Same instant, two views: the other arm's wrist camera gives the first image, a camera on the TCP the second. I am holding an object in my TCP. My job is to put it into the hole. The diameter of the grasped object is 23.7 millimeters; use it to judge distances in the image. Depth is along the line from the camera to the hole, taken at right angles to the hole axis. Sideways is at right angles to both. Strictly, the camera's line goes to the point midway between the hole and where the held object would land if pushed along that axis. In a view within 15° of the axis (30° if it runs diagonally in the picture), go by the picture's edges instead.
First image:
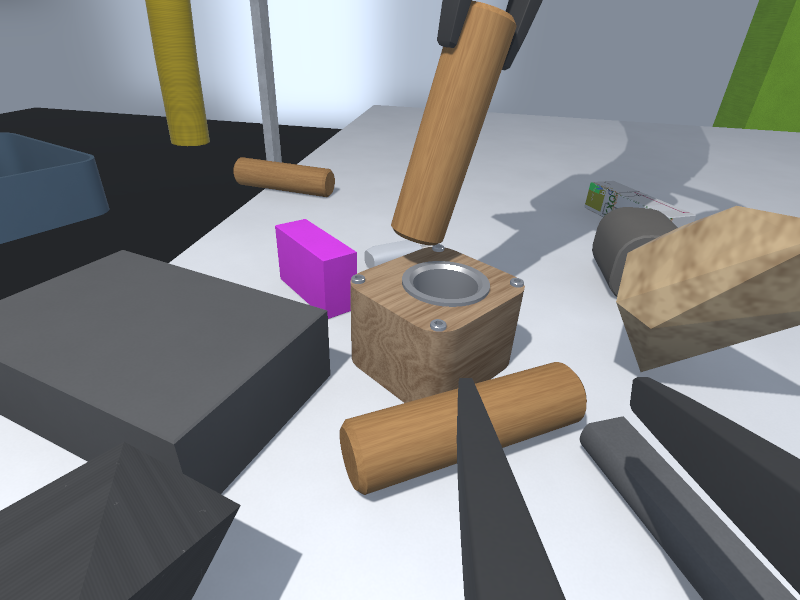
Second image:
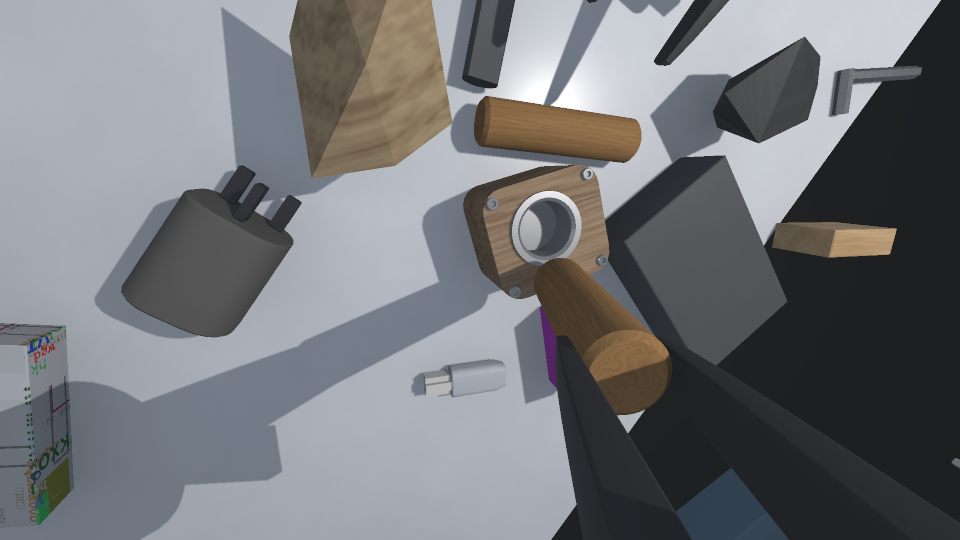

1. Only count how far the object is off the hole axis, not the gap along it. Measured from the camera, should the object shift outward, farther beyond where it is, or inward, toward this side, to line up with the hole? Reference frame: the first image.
Inward

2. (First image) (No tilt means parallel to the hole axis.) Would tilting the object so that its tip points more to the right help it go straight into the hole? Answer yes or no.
yes

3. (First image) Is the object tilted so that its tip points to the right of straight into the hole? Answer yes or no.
no

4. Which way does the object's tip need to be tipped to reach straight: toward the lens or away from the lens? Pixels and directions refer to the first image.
Away from the lens, by 9.0°.

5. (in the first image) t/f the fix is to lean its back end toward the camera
true

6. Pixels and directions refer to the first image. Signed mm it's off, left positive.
14.1 mm
